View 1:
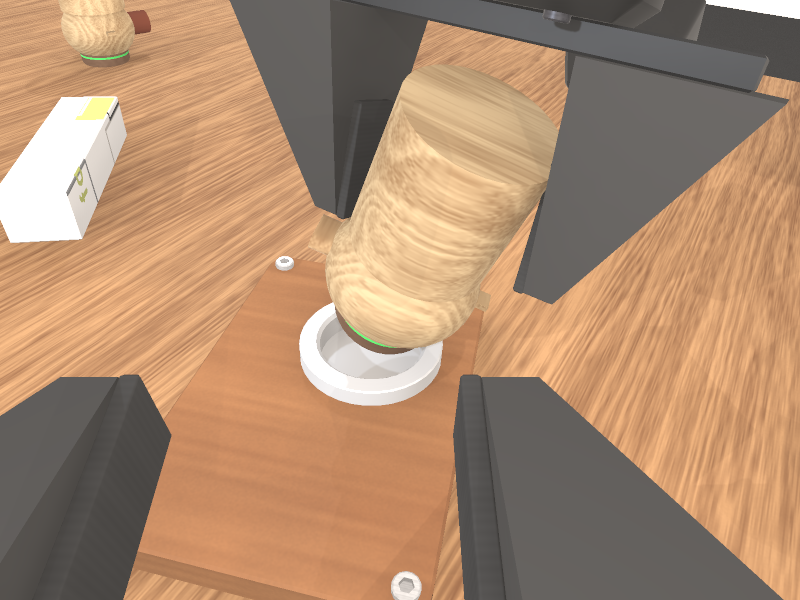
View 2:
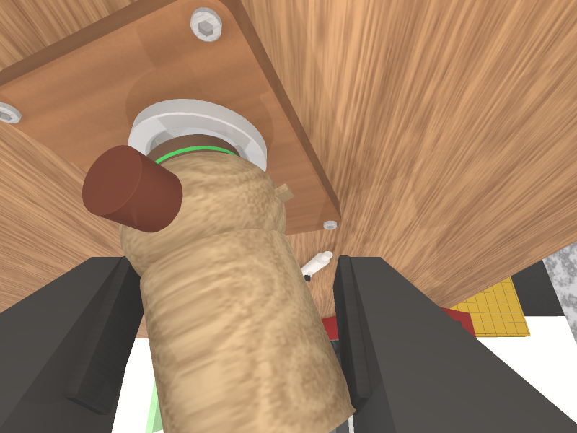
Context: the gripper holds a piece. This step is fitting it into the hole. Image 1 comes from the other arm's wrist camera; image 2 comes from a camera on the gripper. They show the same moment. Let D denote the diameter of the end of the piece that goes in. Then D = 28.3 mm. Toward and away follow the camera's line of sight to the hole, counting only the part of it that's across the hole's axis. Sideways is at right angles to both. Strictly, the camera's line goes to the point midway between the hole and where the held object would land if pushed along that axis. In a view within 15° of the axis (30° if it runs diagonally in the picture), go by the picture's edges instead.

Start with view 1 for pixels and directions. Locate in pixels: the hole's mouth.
(371, 338)

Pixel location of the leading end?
(381, 313)

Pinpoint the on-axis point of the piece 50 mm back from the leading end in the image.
(448, 188)

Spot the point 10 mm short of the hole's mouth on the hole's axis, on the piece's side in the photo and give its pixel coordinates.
(372, 312)

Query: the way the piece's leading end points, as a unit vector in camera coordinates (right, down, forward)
[-0.32, 0.58, 0.75]

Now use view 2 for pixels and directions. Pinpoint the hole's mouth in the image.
(200, 163)

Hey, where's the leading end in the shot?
(192, 168)

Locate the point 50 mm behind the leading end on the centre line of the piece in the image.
(242, 344)

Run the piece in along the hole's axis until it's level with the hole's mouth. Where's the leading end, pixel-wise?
(194, 153)

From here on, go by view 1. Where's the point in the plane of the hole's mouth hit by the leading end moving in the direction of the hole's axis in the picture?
(381, 328)

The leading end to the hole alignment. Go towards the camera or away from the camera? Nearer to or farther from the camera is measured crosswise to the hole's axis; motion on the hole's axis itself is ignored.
Towards

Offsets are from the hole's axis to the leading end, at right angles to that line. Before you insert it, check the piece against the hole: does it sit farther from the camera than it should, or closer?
Farther

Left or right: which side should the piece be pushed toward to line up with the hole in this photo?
left

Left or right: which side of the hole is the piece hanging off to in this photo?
right

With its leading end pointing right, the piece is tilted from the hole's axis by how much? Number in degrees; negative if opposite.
-16

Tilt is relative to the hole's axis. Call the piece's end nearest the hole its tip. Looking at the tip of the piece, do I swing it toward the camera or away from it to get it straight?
Toward

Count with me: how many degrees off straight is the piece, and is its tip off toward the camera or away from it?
13 degrees, away from the camera.
